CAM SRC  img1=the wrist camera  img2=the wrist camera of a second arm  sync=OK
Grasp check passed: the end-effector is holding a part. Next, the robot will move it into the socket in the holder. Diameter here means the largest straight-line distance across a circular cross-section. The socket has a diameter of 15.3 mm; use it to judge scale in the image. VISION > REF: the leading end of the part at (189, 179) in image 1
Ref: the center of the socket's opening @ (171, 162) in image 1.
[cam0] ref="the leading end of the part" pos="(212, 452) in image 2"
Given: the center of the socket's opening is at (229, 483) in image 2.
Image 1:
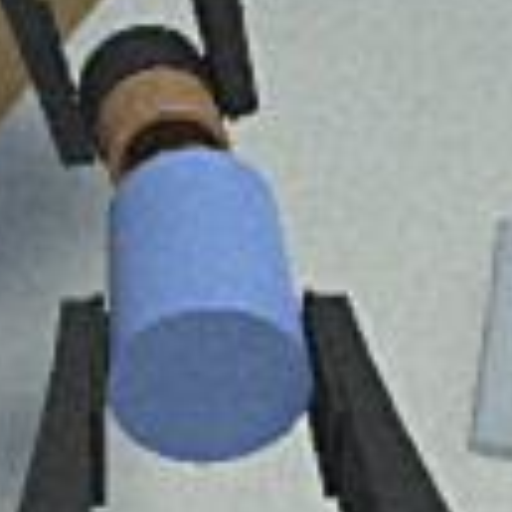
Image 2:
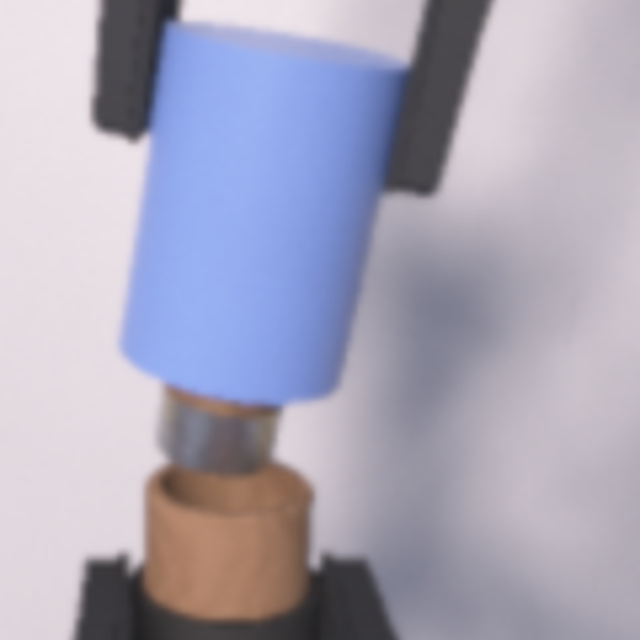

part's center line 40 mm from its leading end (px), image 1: (206, 365)
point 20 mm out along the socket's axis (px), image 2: (233, 306)
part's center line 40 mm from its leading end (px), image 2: (281, 85)
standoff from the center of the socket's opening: 2.9 mm
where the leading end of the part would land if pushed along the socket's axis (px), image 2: (211, 476)
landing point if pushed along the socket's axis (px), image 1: (185, 169)
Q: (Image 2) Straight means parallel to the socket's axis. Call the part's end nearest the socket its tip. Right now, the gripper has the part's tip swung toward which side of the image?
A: Left
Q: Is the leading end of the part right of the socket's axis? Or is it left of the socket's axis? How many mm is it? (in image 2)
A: left, 1.9 mm
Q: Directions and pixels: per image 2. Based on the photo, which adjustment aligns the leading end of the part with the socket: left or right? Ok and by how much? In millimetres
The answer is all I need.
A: right, 1.9 mm
